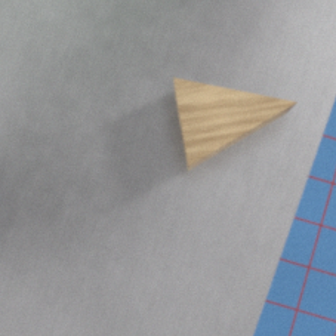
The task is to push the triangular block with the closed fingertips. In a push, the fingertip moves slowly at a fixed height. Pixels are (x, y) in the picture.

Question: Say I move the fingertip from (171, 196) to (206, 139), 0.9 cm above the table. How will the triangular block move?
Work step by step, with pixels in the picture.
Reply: In the picture, it goes mostly up.
The center of mass is at (218, 120).
The push's line passes through the center of mass.
Pushing up, through the center of mass, slides it with almost no turn.
Answer: It slides along with almost no turn.
